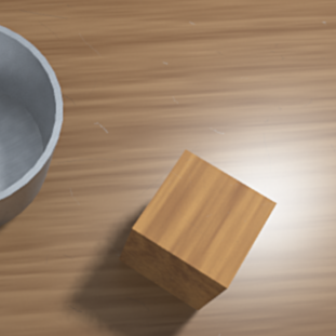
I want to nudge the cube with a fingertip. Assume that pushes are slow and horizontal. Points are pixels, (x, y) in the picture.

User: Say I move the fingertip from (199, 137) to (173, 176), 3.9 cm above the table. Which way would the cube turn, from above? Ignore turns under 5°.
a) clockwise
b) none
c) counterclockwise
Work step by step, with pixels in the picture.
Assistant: In the picture, it goes mostly down.
The center of mass is at (192, 233). Projected to the push's height, it's at (198, 224).
The push's line passes left of the center of mass.
Pushing down, left of the center of mass, turns it counterclockwise.
Answer: c
